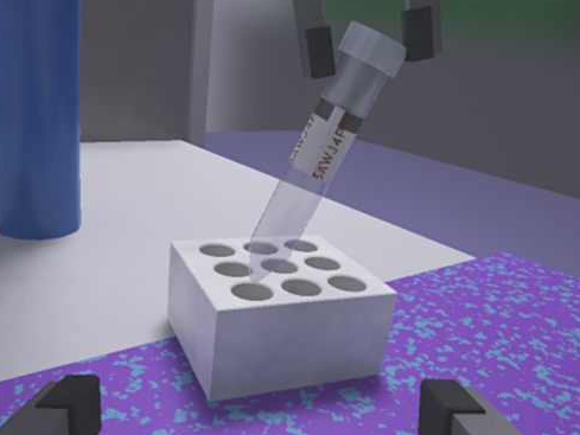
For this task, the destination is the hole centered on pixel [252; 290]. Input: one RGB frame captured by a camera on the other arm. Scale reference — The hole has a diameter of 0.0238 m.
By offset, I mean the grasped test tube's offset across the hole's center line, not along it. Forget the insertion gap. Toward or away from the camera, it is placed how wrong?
Too much toward the camera
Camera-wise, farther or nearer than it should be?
Nearer
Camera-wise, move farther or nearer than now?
Farther
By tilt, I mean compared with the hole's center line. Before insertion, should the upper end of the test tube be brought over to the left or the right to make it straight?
left
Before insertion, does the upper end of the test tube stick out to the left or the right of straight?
right
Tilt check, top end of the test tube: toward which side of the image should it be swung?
Left
